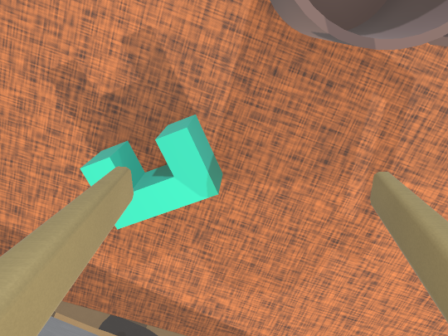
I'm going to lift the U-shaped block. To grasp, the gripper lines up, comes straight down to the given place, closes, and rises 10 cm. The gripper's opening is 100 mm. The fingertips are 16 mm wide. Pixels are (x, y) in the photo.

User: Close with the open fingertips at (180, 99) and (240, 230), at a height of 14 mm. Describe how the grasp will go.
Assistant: It's held firmly, and lifts cleanly.
